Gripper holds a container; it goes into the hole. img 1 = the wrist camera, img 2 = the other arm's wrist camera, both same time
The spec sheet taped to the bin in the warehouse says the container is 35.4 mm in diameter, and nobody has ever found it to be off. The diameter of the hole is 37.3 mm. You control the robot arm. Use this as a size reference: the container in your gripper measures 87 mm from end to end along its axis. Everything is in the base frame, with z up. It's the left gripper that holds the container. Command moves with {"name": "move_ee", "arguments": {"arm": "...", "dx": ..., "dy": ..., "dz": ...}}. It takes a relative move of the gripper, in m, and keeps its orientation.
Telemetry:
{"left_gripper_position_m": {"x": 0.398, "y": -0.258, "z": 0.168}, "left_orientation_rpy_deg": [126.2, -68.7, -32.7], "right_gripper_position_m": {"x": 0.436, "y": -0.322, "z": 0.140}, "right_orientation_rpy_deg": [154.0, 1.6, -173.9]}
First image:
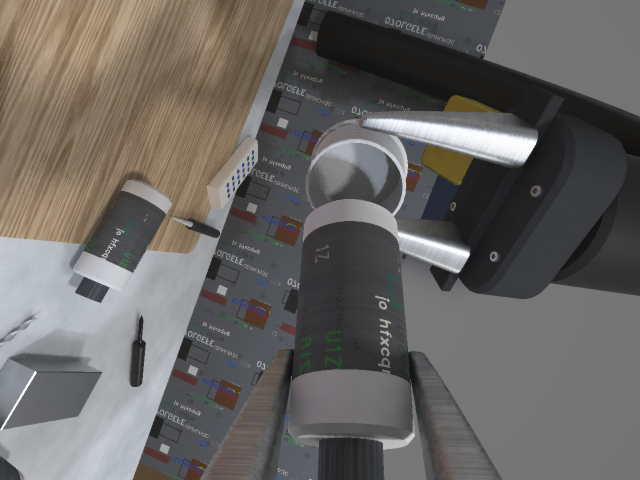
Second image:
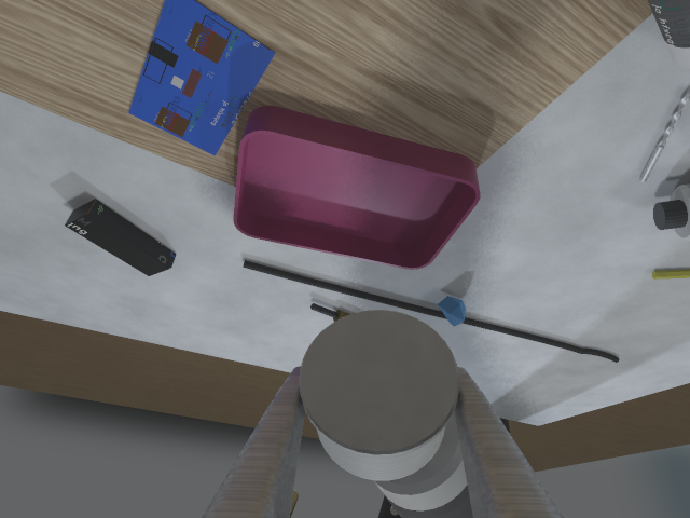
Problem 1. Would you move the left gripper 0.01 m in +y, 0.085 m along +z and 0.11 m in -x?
{"name": "move_ee", "arguments": {"arm": "left", "dx": -0.110, "dy": 0.010, "dz": 0.085}}
